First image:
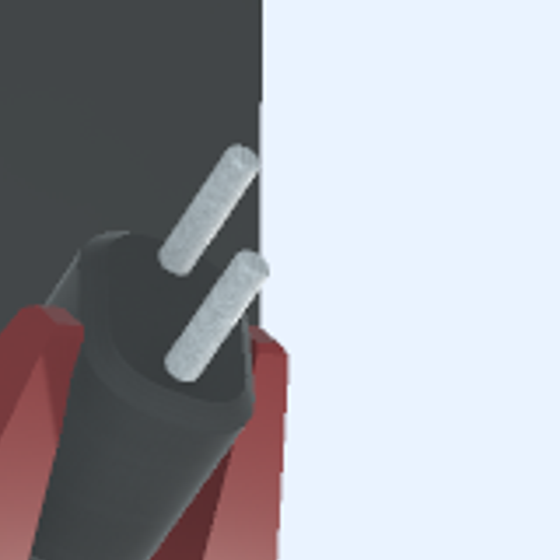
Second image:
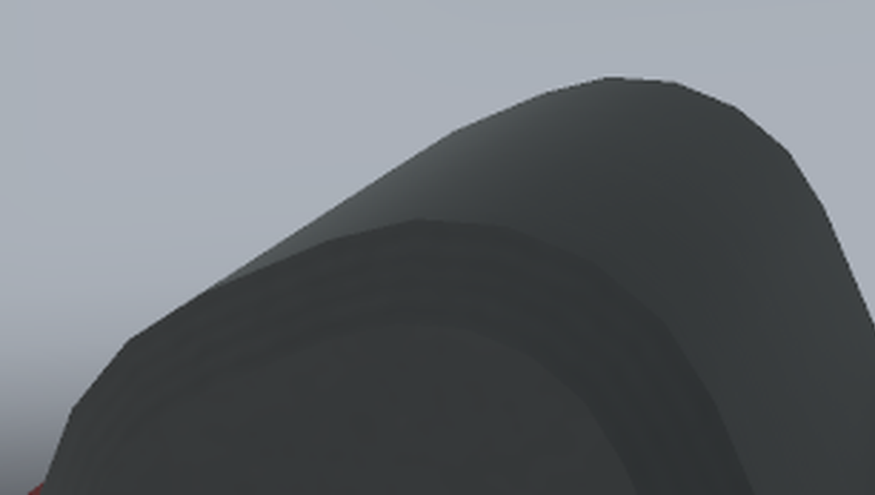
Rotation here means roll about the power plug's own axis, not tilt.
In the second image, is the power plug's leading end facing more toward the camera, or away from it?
away

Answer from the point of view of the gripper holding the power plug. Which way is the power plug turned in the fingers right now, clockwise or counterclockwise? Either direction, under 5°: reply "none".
counterclockwise

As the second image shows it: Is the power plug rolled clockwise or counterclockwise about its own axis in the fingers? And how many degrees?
counterclockwise, 23°

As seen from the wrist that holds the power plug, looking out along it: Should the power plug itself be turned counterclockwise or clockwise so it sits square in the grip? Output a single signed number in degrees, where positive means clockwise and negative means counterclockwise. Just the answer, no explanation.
23
